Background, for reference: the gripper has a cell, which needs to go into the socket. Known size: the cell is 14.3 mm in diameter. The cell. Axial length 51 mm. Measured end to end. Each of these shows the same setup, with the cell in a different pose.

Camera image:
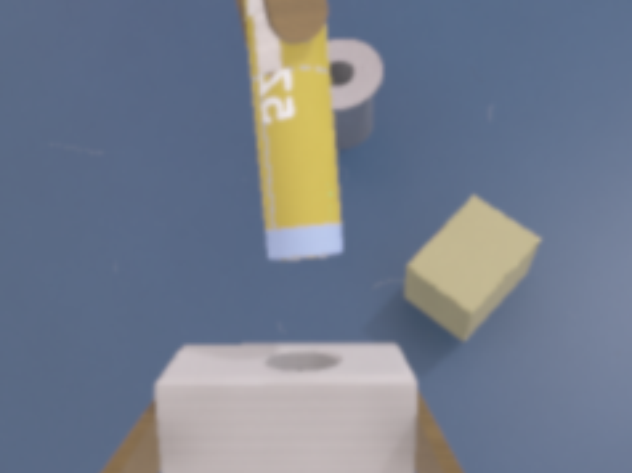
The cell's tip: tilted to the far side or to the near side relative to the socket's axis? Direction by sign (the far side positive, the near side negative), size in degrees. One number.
-5

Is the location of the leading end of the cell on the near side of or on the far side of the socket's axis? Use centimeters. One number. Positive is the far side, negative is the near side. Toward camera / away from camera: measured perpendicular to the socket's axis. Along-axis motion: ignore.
-0.25
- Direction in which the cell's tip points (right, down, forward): [0.09, 0.98, 0.17]

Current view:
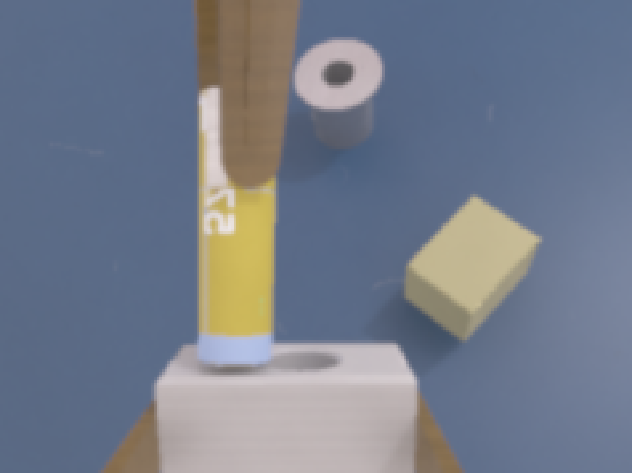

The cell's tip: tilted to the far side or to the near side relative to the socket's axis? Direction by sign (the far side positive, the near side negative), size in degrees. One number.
-6

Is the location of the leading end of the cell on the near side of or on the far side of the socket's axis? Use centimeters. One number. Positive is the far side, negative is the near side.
-0.38
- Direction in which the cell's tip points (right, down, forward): [-0.02, 0.99, 0.14]

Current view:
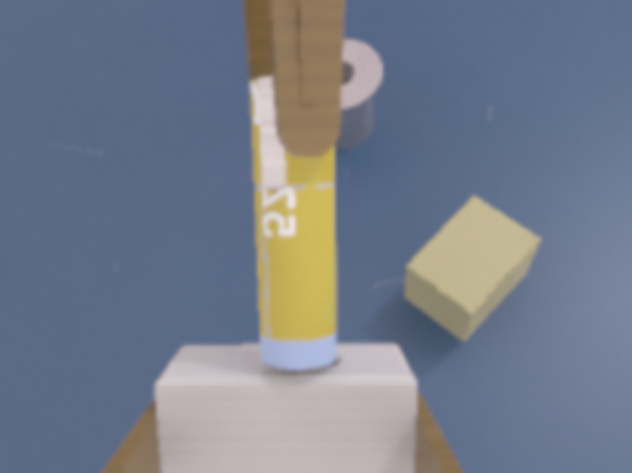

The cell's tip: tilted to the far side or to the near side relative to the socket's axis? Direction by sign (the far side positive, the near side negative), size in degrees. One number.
2

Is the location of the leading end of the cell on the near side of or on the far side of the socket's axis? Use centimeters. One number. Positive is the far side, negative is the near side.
-0.73
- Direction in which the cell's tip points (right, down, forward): [0.03, 0.96, 0.28]

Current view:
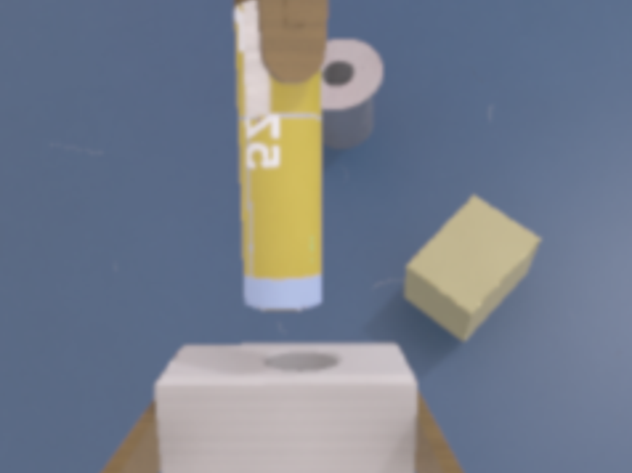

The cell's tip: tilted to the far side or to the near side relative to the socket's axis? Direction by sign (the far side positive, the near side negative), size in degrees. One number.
0

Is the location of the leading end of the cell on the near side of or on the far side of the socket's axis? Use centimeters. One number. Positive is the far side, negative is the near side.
-0.82
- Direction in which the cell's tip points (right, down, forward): [0.02, 0.97, 0.25]

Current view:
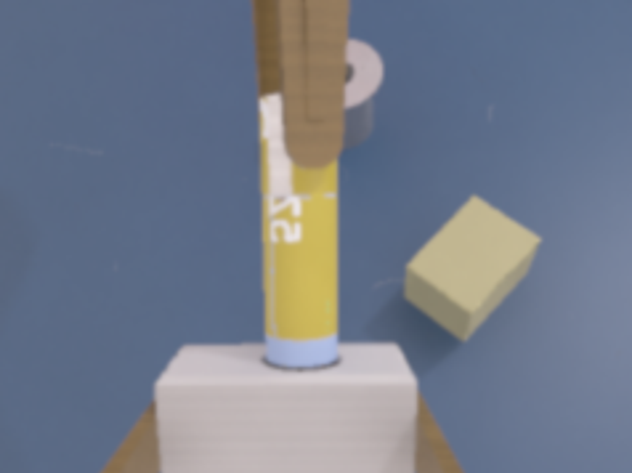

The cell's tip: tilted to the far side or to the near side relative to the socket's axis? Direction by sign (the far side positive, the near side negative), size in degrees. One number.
0

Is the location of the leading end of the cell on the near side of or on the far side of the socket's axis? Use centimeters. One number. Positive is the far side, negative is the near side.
0.00
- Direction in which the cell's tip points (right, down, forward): [0.02, 0.97, 0.25]

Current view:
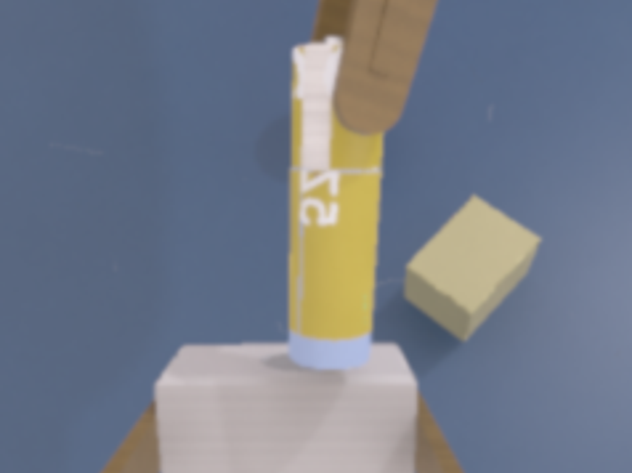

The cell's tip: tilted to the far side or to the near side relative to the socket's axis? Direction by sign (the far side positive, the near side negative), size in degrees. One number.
5

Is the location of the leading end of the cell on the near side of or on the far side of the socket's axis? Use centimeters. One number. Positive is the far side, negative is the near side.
-1.59
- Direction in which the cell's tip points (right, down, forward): [-0.01, 0.94, 0.33]

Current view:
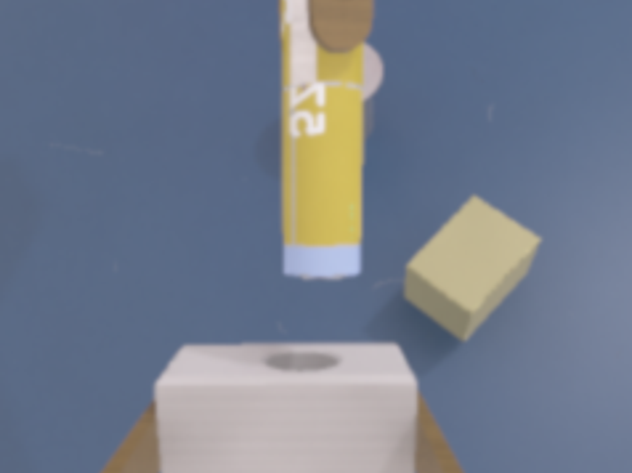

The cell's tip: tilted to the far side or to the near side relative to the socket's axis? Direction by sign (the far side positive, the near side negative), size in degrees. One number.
-3

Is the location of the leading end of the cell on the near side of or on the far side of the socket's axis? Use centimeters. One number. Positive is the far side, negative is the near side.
-0.53
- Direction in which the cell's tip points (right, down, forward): [0.01, 0.98, 0.21]

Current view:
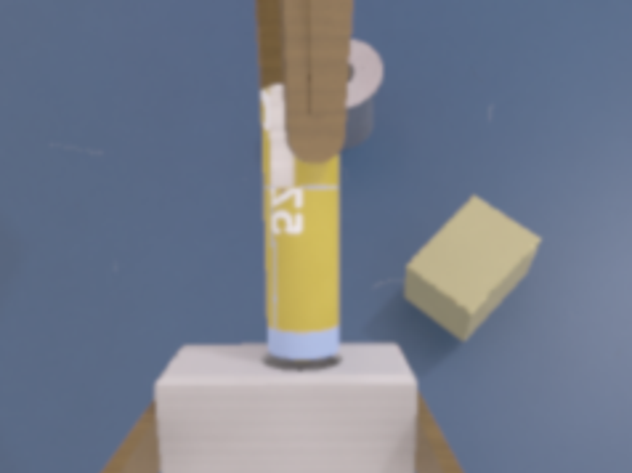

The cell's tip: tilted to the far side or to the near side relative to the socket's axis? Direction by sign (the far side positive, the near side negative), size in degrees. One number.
0

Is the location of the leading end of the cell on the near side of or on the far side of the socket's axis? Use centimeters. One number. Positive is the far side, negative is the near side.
0.01
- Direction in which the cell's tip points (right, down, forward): [0.02, 0.97, 0.25]
